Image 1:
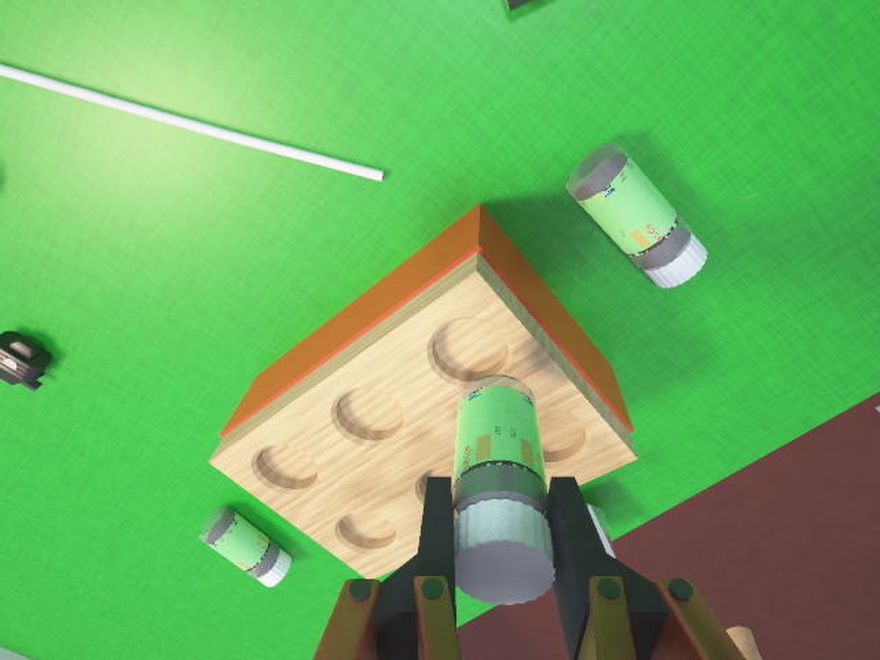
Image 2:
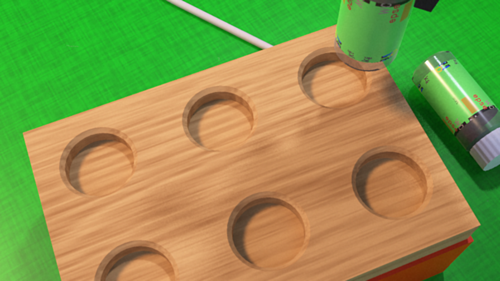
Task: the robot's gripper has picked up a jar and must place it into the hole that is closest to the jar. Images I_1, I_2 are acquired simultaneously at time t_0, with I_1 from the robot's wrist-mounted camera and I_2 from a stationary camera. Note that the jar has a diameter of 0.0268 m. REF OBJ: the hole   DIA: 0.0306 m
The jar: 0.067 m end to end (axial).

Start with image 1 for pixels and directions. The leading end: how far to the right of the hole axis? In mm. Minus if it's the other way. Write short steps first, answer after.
Leading end at (496, 402), hole at (469, 354)
Gap along the axis ≈ 28.6 mm
Pushed straight in, it lands at (495, 356)
Its miss has a component of 26.2 px right
Scale that way ≈ 2.52 px/mm
Offset = 26.2 / 2.52 = 10.4 mm
Answer: +10.4
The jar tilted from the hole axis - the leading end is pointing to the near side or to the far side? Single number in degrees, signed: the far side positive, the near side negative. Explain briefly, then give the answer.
Leading end at (496, 402)
50 mm back along its center line: (500, 517)
If it were straight, that would be at (498, 520)
The difference has a component of 2.7 px to the near side
At about 2.45 px/mm, that's 2.7 / 2.45 = 1.1 mm
Its rear end leans asin(1.1 / 50) = 1° that way, so its leading end points to the far side
Answer: +1
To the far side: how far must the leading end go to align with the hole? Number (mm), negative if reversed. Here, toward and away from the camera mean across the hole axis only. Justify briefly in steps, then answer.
Image 1: leading end at (496, 402), hole at (469, 354)
Image 2: leading end at (365, 47), hole at (334, 77)
Let g be the gap along the axis, d the offset away from image 1's camera, and s the offset to the right in image 1
s ≈ 10.4 mm
In image 1 it looks 16.4 mm out along the axis: 0.56 g + 0.83 d - 0.04 s = 16.4
In image 2 it looks 14.2 mm out along the axis: 0.55 g - 0.84 d - 0.06 s = 14.2
Solving: g = 28.5 mm, d = 1.0 mm
Answer: -1.0
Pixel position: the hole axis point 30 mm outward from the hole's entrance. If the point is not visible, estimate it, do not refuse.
(467, 402)
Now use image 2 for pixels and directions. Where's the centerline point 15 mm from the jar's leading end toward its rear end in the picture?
(371, 25)
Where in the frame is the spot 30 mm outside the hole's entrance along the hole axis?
(341, 38)
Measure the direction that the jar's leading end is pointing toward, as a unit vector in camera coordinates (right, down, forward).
[0.01, 0.47, 0.88]
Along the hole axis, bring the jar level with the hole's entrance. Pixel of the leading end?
(356, 83)
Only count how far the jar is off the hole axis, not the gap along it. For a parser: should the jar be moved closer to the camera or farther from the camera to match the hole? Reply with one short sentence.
It should be moved farther from the camera.
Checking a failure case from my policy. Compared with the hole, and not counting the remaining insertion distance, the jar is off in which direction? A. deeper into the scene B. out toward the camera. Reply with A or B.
B
